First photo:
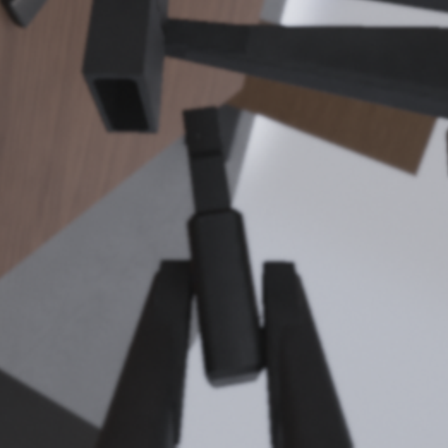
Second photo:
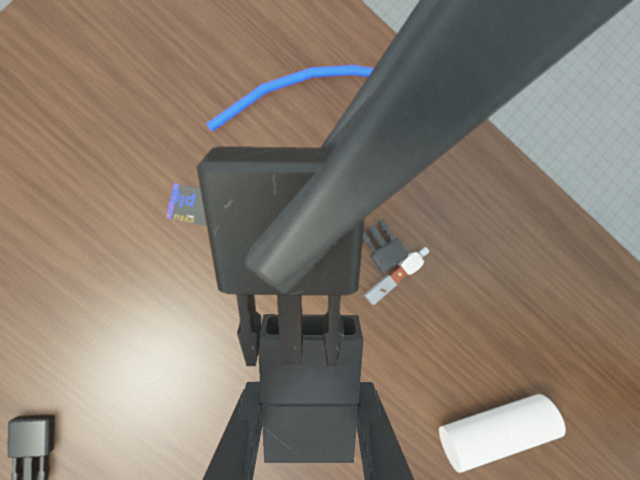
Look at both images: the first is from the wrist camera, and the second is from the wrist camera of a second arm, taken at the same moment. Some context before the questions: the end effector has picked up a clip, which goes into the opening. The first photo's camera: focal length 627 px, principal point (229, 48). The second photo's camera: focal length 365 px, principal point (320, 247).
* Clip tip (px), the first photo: (200, 128)
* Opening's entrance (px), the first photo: (123, 106)
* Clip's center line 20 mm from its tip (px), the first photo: (216, 237)
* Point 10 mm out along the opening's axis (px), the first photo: (117, 158)
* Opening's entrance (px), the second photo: (310, 325)
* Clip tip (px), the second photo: (292, 354)
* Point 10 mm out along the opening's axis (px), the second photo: (311, 289)
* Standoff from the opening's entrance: 2.6 mm
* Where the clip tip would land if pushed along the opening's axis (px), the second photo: (292, 365)
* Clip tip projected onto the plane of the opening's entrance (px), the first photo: (201, 116)
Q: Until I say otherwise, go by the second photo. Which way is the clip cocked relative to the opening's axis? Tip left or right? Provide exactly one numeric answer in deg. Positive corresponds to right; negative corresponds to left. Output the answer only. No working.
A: 1
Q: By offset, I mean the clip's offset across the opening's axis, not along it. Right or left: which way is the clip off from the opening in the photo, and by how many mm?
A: Left, 4.0 mm
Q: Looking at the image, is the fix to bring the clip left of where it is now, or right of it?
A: The fix is to bring it right.
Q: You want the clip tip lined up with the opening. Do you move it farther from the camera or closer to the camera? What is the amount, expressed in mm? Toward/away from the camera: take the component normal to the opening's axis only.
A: 13.9 mm farther
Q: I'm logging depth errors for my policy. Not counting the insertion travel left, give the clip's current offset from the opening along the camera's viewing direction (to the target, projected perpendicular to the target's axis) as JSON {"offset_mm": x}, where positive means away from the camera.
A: {"offset_mm": -13.9}
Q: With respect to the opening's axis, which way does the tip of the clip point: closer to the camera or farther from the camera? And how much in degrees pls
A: 9 deg farther
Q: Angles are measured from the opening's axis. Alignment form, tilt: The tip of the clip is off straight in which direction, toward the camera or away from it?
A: The tip is off straight by 9° away from the camera.
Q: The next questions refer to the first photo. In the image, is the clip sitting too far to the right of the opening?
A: Yes
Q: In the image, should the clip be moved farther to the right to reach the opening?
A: No
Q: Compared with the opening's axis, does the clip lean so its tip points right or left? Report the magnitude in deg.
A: 9 deg left
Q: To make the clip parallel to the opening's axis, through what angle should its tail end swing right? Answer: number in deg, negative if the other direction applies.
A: -9
